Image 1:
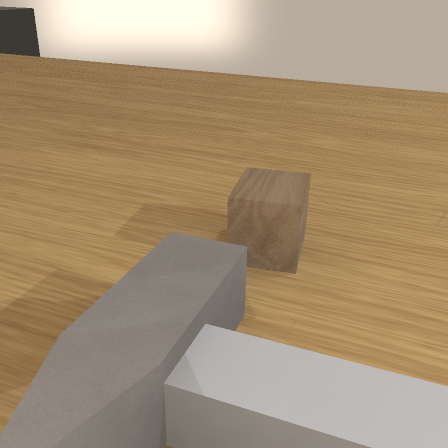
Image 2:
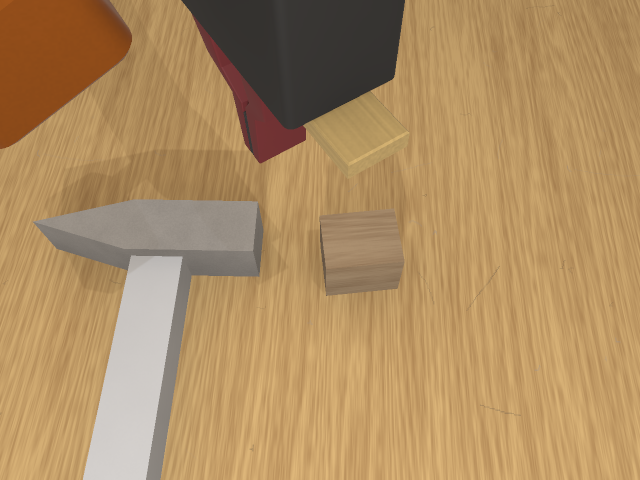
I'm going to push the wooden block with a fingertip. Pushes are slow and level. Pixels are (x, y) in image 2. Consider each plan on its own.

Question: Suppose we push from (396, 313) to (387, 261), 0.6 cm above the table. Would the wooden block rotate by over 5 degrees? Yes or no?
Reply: Yes

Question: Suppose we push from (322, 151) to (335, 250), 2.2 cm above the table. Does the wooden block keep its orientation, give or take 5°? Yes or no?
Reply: No

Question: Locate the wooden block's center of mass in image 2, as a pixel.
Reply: (359, 253)

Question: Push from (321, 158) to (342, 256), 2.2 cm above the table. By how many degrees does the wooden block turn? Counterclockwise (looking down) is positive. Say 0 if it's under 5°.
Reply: 41

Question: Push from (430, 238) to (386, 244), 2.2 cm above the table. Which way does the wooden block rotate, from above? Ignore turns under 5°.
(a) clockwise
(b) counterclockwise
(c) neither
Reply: c

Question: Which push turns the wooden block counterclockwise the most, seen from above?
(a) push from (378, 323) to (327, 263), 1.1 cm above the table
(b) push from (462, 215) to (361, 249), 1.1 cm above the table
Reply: (b)
